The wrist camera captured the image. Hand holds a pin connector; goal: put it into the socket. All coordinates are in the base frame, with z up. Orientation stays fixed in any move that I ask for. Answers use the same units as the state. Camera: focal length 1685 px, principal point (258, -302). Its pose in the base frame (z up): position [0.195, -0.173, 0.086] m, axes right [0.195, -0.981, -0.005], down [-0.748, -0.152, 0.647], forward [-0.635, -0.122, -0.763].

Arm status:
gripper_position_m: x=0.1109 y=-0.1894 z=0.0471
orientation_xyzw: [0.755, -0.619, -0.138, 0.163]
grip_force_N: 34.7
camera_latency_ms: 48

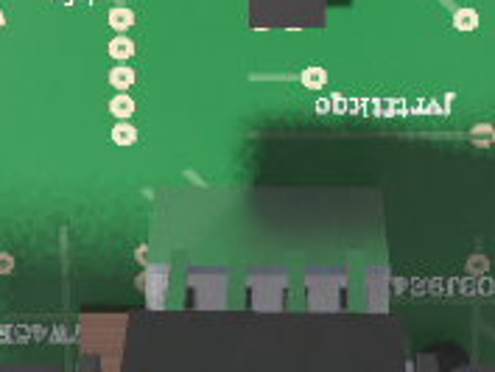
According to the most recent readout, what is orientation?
[0.755, -0.619, -0.138, 0.163]
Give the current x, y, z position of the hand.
x=0.1109 y=-0.1894 z=0.0471
